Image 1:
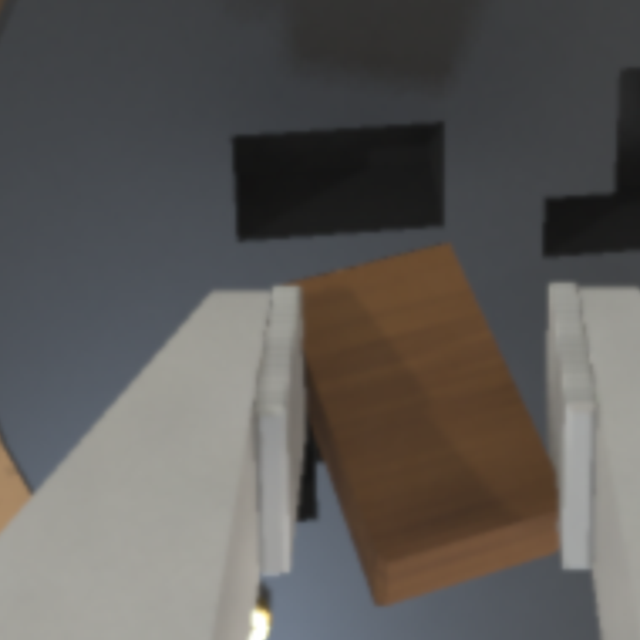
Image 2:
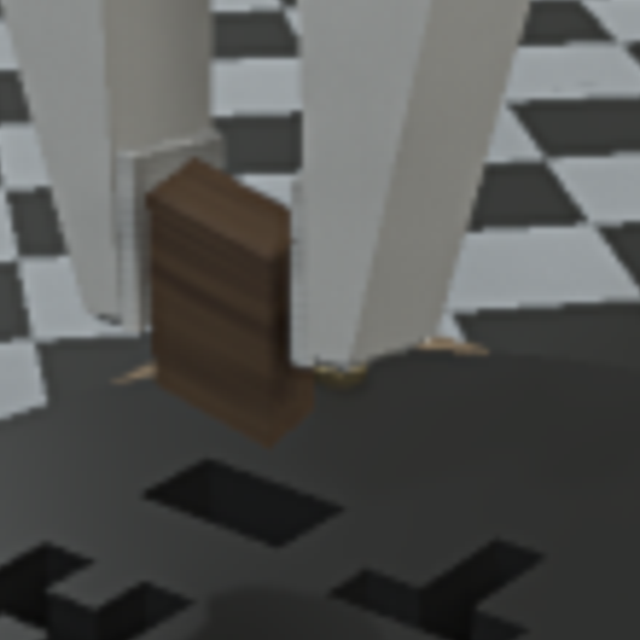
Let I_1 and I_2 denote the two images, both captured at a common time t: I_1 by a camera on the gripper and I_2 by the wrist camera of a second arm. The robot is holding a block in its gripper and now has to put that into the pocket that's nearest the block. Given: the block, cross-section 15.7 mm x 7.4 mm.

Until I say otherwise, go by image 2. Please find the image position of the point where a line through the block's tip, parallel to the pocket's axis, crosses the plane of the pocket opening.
(235, 512)

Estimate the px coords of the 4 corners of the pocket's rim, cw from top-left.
(136, 495), (207, 457), (347, 508), (278, 549)

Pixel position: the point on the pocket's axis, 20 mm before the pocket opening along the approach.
(239, 335)

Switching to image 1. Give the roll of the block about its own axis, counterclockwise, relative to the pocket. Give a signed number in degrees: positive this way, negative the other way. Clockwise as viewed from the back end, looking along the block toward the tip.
1

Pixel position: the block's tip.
(362, 285)

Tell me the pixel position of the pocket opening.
(339, 182)

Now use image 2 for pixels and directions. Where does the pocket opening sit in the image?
(242, 501)

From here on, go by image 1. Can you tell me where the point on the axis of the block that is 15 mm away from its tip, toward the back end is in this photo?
(418, 421)

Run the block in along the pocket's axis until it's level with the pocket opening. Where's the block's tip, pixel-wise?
(351, 202)

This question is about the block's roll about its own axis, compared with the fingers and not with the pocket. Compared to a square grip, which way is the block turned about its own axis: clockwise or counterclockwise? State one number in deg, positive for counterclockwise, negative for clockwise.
-2

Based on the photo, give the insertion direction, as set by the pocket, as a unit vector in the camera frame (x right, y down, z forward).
[-0.13, -0.39, 0.91]

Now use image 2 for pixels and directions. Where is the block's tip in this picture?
(233, 401)

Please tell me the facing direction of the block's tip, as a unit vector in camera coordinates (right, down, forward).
[-0.08, 0.70, 0.71]

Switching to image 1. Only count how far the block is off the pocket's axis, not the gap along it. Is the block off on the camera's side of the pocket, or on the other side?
the other side

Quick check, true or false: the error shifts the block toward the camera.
False

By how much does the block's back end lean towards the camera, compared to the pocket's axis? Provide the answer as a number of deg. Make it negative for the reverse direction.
-16

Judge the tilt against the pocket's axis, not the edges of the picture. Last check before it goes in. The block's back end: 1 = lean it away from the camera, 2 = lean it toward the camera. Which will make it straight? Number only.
2

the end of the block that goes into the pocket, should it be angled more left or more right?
right

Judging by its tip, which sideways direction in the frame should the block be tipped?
Right

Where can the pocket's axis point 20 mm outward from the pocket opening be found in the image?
(356, 308)
